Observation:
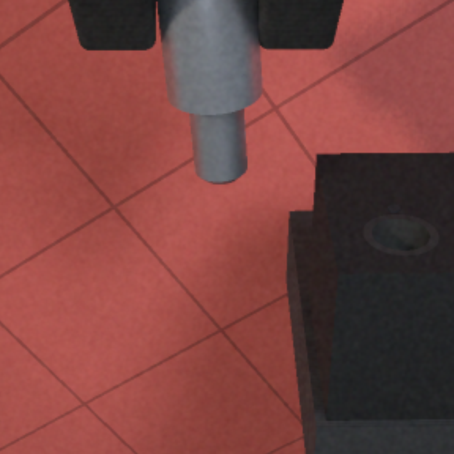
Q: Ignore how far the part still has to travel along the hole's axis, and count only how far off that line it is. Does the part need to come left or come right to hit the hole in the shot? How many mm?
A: Right, 28.3 mm
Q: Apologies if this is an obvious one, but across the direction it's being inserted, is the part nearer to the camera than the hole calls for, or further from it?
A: further
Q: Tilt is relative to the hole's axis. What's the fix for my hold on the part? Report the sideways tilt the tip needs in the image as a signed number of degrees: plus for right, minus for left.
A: -4°
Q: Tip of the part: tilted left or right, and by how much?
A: Right by 4°
